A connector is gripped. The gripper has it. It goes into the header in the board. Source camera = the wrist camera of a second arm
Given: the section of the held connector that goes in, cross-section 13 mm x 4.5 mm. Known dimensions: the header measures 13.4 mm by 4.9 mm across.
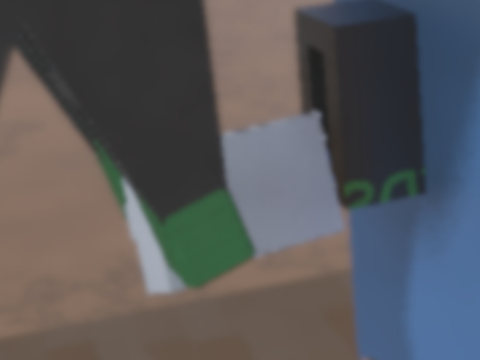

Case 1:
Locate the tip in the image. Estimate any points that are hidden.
(322, 172)
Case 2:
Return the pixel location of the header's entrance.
(319, 107)
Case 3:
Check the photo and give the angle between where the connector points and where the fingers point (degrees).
72 degrees
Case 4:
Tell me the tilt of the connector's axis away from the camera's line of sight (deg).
58 degrees
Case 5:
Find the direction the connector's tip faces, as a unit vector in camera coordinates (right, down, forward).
[0.75, -0.17, 0.64]
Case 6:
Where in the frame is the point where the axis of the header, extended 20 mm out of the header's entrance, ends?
(137, 139)
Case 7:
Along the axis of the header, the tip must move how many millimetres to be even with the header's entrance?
1.4 mm
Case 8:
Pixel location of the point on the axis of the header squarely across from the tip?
(307, 109)
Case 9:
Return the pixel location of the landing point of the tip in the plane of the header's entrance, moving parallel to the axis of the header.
(334, 169)
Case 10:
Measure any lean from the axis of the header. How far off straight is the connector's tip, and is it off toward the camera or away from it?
12°, away from the camera
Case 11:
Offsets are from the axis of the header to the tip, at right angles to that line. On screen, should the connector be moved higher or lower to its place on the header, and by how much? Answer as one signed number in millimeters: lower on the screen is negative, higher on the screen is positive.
+7.0 mm
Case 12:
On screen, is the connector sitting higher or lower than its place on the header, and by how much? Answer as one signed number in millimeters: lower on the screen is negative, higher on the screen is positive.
-7.0 mm
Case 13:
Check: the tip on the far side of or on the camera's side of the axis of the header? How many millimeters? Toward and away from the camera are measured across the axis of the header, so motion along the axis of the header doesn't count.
Camera's side, 1.1 mm
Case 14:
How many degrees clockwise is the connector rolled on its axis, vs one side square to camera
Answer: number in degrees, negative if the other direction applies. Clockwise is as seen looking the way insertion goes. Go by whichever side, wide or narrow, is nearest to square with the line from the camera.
4
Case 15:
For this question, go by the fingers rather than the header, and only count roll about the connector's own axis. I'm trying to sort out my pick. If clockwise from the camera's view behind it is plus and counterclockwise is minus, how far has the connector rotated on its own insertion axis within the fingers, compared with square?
-17°
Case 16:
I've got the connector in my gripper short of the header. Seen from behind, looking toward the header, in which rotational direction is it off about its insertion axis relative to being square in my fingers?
Counter-clockwise
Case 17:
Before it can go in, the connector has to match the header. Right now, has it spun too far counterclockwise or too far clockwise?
counterclockwise
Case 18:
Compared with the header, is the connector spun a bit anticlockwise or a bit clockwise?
anticlockwise
